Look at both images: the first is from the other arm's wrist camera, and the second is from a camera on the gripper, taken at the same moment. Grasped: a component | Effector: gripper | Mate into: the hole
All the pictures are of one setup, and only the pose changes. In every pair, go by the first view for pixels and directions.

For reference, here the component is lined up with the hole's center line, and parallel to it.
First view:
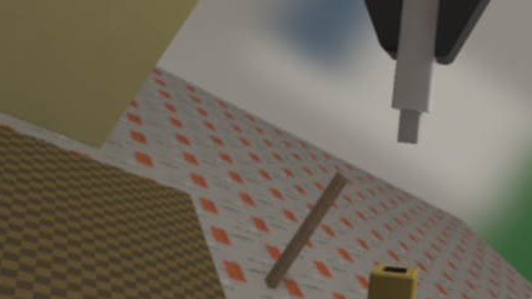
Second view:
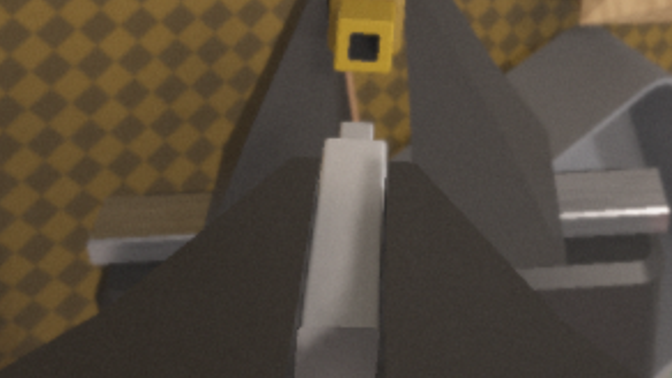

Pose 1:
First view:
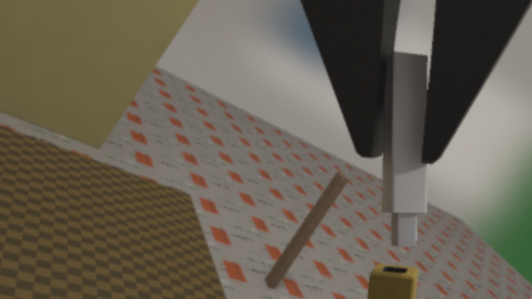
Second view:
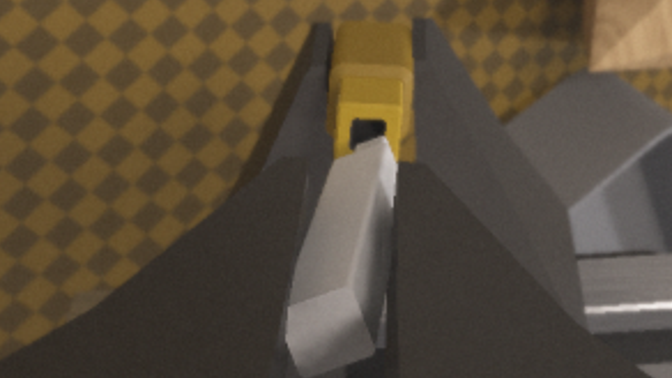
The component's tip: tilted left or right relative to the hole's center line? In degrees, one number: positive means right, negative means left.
5
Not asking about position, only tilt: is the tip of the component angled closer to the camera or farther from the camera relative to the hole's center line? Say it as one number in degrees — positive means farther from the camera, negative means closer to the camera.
-7
